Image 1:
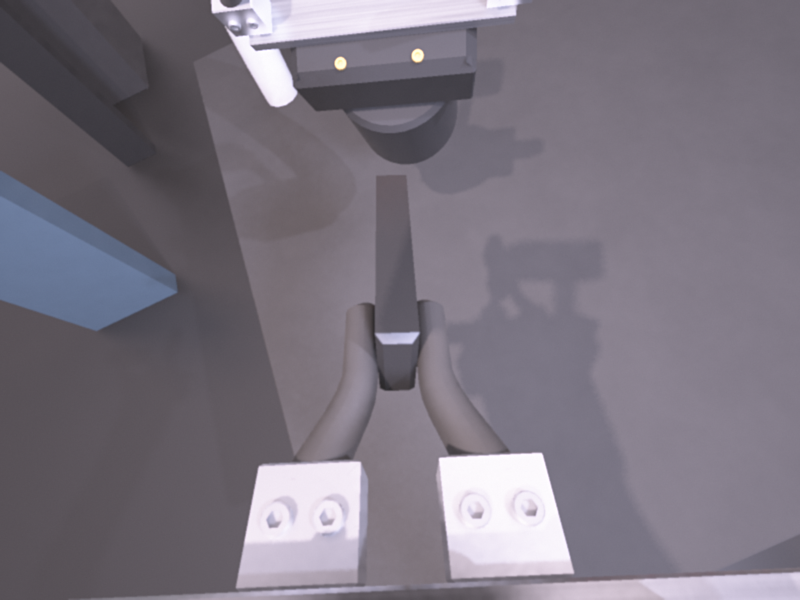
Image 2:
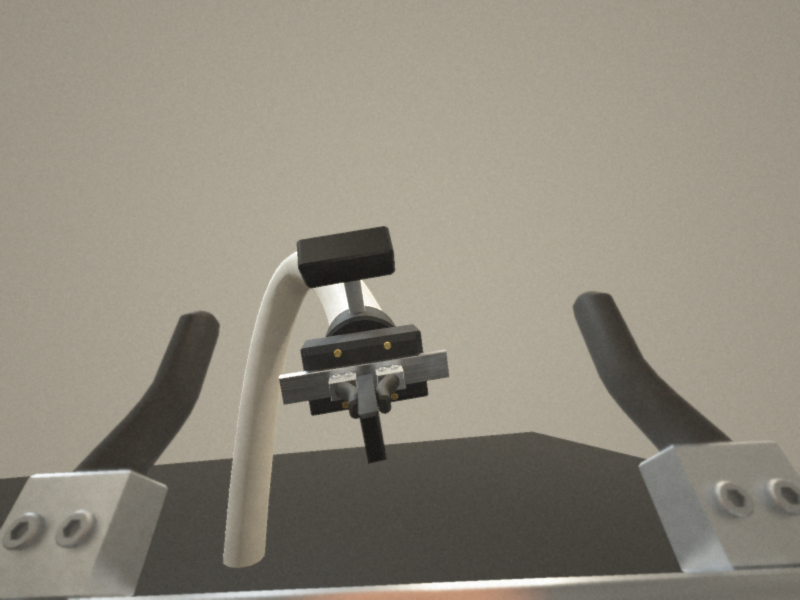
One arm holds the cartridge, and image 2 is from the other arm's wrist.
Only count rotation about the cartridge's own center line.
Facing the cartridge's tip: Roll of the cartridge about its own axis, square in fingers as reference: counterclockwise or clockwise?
counterclockwise
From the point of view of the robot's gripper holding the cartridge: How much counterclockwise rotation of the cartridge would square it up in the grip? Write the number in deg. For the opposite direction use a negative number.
2
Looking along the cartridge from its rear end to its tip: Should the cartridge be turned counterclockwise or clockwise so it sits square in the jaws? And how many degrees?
counterclockwise, 2 deg
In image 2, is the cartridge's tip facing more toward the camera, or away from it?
toward
